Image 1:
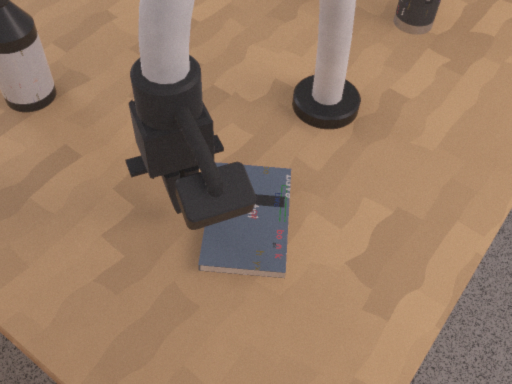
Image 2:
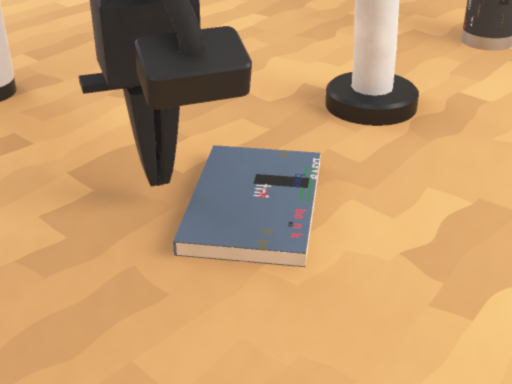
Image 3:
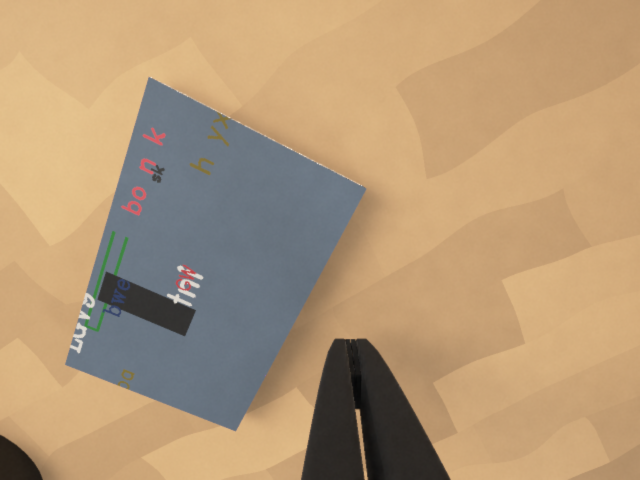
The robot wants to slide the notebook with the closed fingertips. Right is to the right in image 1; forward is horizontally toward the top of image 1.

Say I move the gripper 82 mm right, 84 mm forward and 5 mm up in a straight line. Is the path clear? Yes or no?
Yes
